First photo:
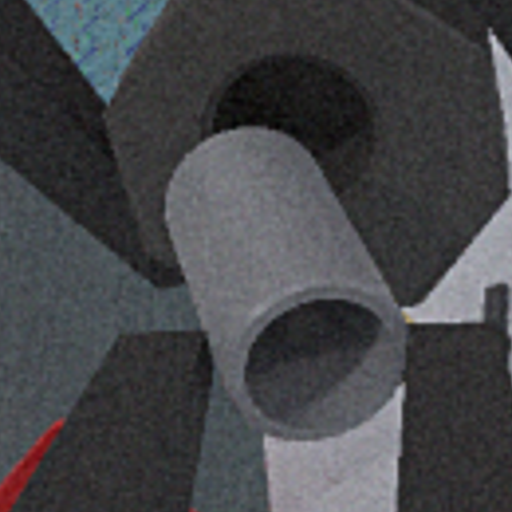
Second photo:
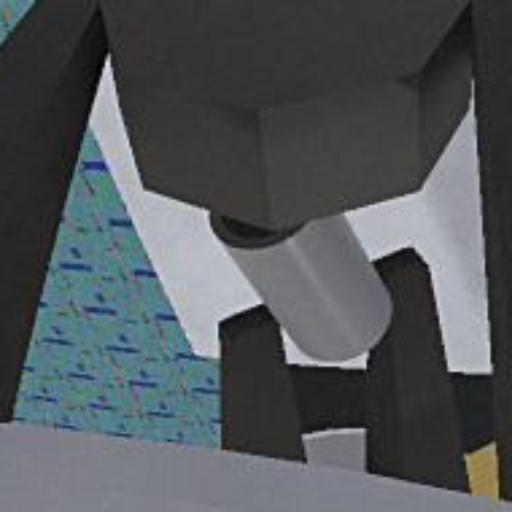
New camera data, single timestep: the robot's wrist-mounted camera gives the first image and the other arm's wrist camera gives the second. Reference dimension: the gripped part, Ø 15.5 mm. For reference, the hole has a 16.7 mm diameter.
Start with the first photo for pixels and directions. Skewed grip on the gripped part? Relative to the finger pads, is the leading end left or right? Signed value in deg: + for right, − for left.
-19

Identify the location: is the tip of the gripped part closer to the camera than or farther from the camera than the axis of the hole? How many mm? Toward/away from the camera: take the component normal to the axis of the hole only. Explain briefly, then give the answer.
The first photo: leading end at (244, 201), hole at (292, 139)
The second photo: leading end at (265, 198), hole at (289, 125)
Let g be the gap along the axis, d the offset away from the first photo's camera, and s the offset to the right in the first photo
s ≈ -3.1 mm
In the first photo it looks 6.8 mm out along the axis: 0.44 g + 0.9 d + 0.02 s = 6.8
In the second photo it looks 8.9 mm out along the axis: 0.8 g - 0.47 d - 0.38 s = 8.9
Solving: g = 11.0 mm, d = 2.3 mm
Answer: farther, 2.3 mm
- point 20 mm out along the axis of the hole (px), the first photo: (271, 235)
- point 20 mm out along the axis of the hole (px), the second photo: (301, 246)
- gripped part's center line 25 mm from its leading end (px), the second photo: (331, 303)
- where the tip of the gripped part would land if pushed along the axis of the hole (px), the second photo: (256, 129)
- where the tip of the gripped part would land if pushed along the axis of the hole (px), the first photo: (257, 151)

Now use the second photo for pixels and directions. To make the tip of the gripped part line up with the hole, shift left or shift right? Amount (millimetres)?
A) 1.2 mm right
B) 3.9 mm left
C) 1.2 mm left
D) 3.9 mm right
D

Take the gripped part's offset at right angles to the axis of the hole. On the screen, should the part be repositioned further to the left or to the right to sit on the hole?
It should be repositioned further to the right.
